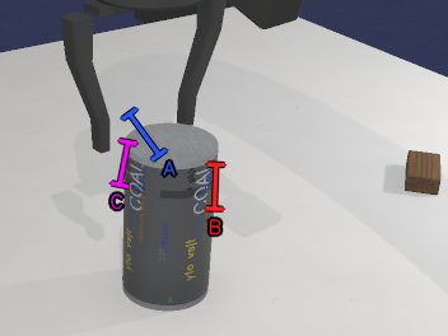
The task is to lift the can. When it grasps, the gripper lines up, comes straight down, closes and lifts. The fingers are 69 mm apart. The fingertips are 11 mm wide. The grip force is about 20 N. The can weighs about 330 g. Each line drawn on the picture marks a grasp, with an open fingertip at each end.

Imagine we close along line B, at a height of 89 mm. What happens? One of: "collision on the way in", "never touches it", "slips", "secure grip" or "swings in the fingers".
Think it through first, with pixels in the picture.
Open fingertips: [214, 208] and [216, 164]
Way in: clear.
The fingers overlap it by 33 mm from their tips.
They meet a corner or a slope.
That's too steep for friction to hold.
Answer: slips
